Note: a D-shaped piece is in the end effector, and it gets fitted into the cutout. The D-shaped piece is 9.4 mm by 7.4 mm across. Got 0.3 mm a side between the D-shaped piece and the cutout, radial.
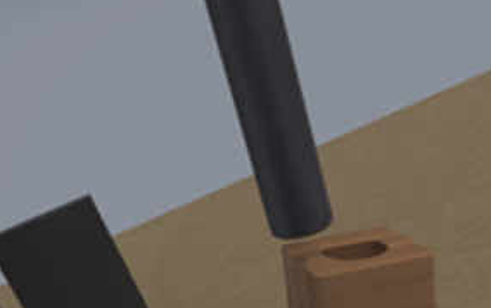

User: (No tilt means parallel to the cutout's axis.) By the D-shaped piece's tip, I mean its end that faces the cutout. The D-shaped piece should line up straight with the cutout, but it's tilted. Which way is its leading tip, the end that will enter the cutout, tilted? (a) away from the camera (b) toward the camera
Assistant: a
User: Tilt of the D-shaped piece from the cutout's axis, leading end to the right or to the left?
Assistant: Right
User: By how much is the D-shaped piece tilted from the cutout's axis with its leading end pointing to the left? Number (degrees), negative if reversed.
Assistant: -8.8
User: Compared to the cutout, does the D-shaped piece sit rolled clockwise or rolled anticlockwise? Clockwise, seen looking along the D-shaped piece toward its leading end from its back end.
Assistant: Clockwise
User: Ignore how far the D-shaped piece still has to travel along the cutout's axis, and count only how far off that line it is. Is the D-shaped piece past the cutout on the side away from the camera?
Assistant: No
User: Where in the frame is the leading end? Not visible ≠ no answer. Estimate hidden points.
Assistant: (303, 228)
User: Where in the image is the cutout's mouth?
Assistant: (355, 249)
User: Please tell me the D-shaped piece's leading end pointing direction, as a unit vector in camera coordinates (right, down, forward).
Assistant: [0.22, 0.89, 0.40]
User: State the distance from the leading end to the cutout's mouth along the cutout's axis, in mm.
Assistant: 4.6
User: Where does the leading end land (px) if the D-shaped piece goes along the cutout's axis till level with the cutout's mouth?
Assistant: (306, 258)
